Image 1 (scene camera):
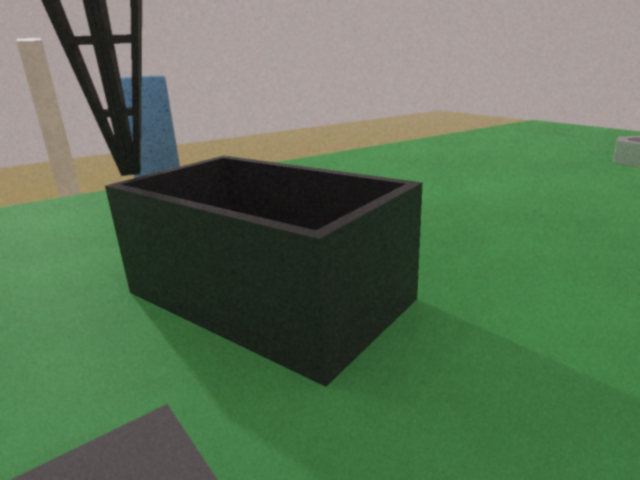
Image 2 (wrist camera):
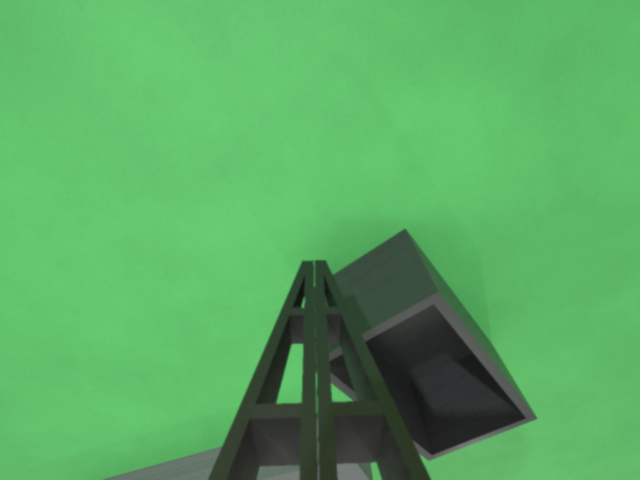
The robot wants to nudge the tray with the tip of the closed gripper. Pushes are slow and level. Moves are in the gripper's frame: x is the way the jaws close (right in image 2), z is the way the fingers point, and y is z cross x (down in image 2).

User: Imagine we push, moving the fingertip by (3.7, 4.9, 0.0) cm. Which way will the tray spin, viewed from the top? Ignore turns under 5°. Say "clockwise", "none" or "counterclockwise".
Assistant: none

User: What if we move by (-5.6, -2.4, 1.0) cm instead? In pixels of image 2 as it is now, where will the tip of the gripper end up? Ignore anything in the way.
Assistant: (142, 193)

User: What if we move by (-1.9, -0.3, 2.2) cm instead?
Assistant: (266, 229)

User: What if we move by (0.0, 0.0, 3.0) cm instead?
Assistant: (313, 225)

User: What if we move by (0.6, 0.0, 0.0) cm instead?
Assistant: (330, 266)

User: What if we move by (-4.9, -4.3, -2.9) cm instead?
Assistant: (67, 179)

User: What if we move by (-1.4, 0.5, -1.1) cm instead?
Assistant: (271, 300)

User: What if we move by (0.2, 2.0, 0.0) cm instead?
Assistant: (320, 309)

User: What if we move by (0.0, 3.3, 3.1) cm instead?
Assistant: (314, 284)
